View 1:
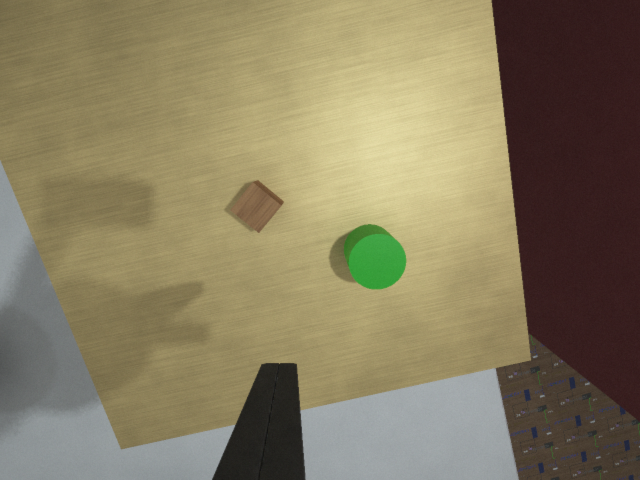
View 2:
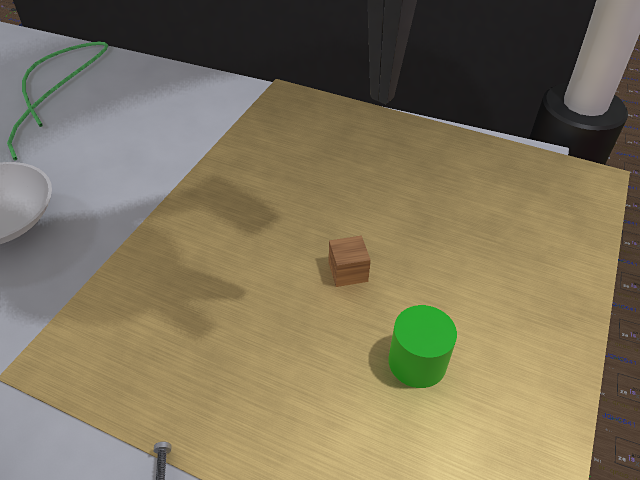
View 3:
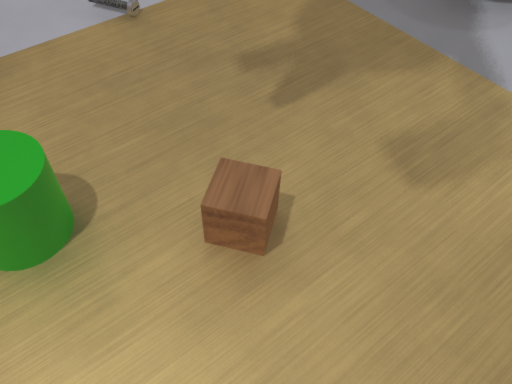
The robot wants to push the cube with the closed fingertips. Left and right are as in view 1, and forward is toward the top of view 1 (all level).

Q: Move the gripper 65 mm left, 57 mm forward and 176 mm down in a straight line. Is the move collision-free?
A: Yes.
